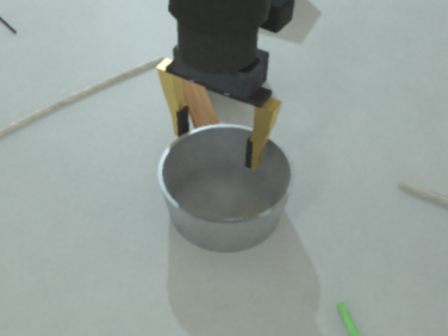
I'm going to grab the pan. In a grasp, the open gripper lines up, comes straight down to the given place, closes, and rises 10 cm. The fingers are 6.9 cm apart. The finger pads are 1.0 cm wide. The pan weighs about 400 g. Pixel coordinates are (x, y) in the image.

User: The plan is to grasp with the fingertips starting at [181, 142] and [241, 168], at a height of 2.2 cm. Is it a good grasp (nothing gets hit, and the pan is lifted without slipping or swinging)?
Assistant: No.
